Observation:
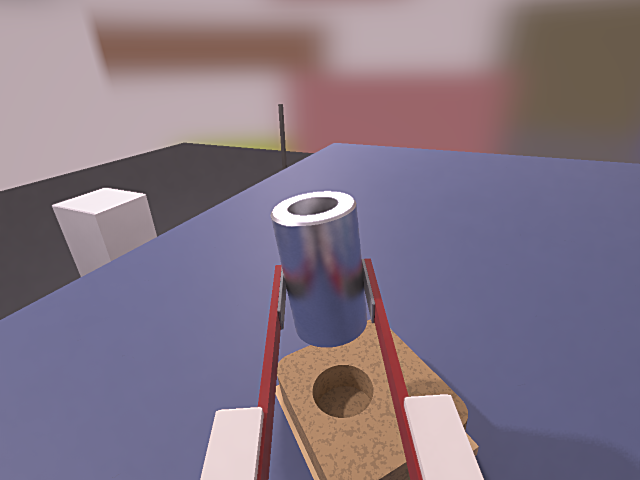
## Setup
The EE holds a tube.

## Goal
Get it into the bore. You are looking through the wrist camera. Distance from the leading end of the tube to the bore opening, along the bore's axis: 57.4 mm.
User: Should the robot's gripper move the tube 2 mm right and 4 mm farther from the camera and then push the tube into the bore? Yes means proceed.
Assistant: No. Tilt the tube's back end 2 degrees right and 3 degrees closer to the camera, pivoting on its tip. Then make that move, and guide it straight in.
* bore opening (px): [342, 389]
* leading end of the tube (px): [330, 321]
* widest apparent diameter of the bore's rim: 61 px
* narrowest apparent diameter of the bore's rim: 53 px
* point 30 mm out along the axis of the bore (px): [339, 353]
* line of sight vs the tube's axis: 51 degrees
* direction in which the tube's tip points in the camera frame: [0.14, 0.88, 0.45]
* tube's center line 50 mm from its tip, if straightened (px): [321, 232]
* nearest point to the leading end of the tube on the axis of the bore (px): [335, 315]
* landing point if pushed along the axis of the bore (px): [339, 395]
